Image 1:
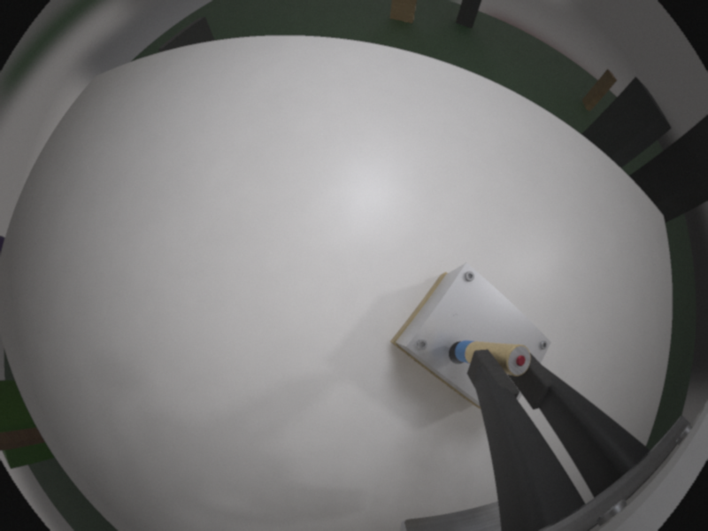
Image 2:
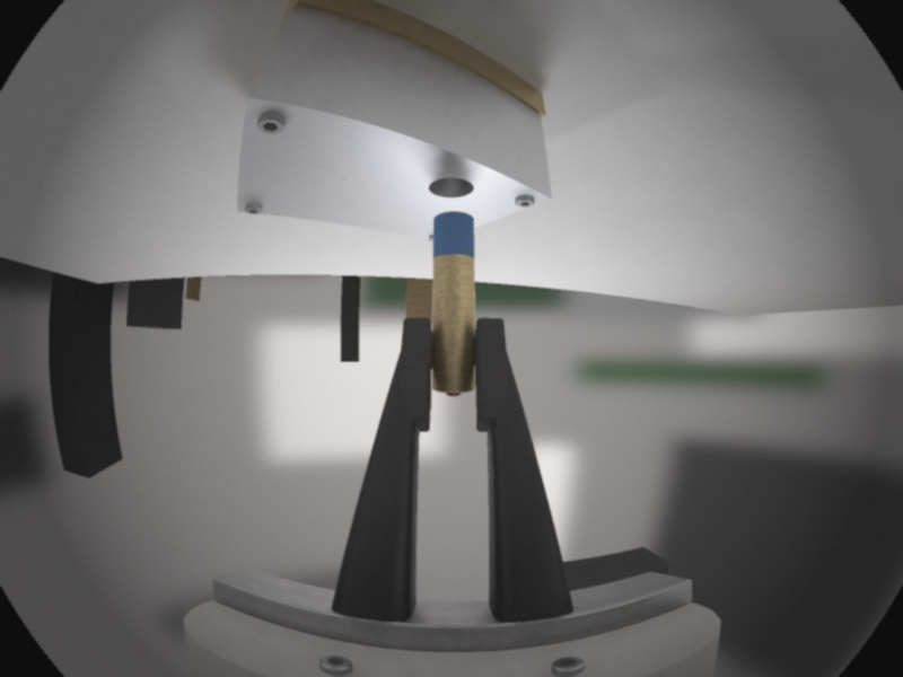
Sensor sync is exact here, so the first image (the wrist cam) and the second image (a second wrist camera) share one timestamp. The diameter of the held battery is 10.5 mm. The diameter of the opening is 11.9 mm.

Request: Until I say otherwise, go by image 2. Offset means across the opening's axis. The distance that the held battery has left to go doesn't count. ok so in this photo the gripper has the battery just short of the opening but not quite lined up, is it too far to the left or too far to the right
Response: too far to the right
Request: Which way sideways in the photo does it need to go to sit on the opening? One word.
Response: left
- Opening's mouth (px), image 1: (459, 352)
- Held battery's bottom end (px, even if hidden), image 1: (464, 350)
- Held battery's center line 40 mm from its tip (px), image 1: (512, 359)
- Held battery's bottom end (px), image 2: (453, 218)
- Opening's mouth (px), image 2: (451, 188)
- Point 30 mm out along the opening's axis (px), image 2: (450, 300)
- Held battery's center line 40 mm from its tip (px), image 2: (453, 374)
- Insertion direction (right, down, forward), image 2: [0.00, -1.00, 0.01]
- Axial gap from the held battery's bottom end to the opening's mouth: 8.0 mm
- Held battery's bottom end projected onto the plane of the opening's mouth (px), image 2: (453, 191)
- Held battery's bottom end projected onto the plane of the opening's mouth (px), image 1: (458, 349)
